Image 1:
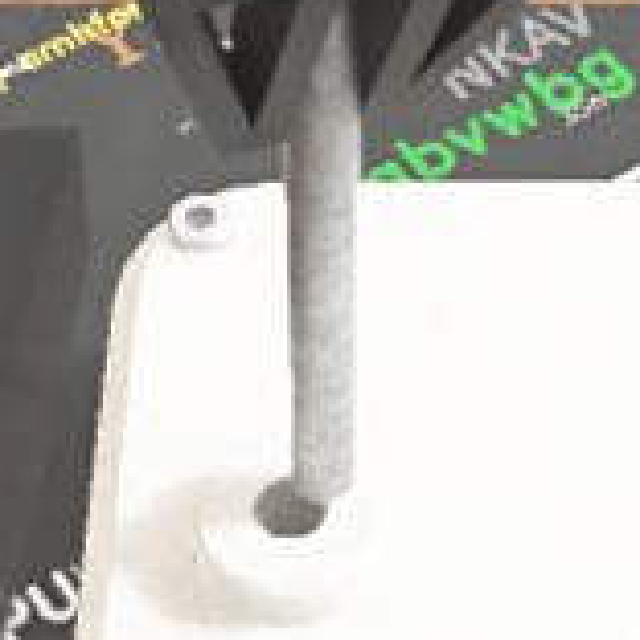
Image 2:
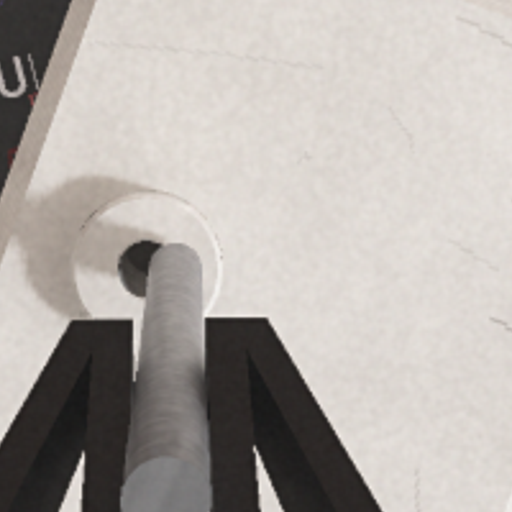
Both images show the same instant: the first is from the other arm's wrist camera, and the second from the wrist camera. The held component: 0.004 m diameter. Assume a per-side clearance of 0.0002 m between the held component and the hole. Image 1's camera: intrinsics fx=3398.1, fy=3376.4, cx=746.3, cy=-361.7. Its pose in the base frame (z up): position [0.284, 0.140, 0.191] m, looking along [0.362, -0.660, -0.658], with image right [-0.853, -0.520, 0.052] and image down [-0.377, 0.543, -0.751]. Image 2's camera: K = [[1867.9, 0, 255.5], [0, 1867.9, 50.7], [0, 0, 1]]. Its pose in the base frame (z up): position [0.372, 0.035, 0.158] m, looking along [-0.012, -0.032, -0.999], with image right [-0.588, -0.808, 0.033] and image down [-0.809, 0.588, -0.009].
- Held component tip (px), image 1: [324, 473]
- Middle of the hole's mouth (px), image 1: [290, 507]
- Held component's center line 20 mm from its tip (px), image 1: [322, 286]
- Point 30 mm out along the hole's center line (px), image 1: [271, 192]
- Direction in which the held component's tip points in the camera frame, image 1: [-0.08, 0.71, 0.70]
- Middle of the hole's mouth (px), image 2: [146, 269]
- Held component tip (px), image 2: [175, 269]
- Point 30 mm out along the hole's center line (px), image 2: [133, 322]
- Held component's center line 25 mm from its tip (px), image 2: [172, 339]
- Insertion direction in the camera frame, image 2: [-0.03, 0.01, 1.00]
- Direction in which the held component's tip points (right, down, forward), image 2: [-0.04, -0.06, 1.00]
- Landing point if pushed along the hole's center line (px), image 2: [175, 266]
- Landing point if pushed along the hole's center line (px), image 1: [325, 493]

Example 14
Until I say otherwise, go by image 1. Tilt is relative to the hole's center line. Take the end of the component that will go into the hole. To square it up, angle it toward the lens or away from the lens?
Toward the lens

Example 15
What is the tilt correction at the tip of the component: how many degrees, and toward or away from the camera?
3.8° toward the camera

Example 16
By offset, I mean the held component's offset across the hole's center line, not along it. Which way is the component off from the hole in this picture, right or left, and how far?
Right, 2.1 mm

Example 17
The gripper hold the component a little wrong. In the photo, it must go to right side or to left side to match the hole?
Left side

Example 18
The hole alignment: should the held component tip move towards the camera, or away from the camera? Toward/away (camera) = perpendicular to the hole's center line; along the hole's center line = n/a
Towards

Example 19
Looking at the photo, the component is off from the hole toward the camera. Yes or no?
No

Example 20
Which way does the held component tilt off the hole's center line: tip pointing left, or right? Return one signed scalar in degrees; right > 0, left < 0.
-1.2
